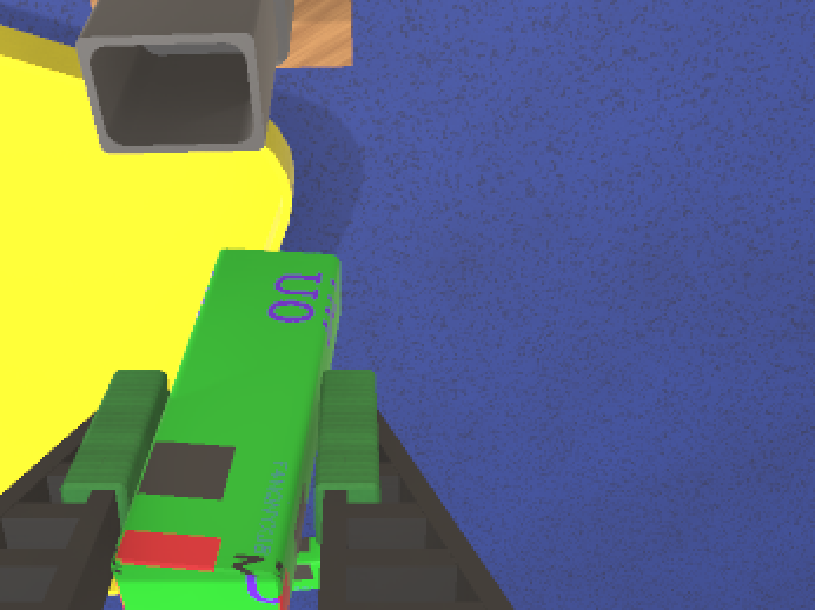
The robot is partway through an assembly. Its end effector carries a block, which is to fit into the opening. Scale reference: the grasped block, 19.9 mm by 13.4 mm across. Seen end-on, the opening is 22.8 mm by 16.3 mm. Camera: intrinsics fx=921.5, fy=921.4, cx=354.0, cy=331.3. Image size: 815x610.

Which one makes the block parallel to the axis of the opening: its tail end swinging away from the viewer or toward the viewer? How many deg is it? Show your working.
If it were straight, the block would be seen about 39° from end-on
It's seen about 40° from end-on
Its tail end leans 40 - 39 = 1° away from the viewer, so its leading end points toward the viewer
So: toward, 1°
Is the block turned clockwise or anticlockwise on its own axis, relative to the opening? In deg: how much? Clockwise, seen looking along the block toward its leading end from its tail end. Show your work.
Across its leading end, its midline runs from (222, 278) to (340, 285)
Matched to the opening, that would run from (222, 279) to (340, 284)
So it's rolled about 2° clockwise
So: clockwise, 2°
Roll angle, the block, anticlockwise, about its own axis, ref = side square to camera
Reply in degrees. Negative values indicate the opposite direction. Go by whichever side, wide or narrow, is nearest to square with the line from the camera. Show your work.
Across its leading end, its midline runs from (222, 278) to (340, 285)
Square to the camera, that would run from (222, 266) to (338, 297)
So it's rolled about 14° anticlockwise
So: 14
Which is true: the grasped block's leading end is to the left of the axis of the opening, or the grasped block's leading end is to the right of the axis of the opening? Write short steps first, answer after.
Leading end at (281, 282), opening at (174, 96)
Gap along the axis ≈ 5.9 mm
Pushed straight in, it lands at (283, 260)
Its miss has a component of 135.5 px to the right
Scale that way ≈ 6.34 px/mm
Offset = 135.5 / 6.34 = 21.4 mm
So: right
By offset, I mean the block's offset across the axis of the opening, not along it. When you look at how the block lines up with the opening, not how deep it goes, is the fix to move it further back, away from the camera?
No
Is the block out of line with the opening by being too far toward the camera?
No
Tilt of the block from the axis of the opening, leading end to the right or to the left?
right
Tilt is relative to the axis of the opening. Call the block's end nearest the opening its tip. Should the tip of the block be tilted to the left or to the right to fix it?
The tip should be tilted to the left.
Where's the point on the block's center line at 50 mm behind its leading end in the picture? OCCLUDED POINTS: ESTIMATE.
(217, 531)
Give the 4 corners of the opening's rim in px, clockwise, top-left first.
(85, 46), (244, 42), (256, 142), (109, 146)
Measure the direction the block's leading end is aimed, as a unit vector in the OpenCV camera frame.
[0.10, -0.67, 0.74]
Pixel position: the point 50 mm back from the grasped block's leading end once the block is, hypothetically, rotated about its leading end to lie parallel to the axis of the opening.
(257, 532)
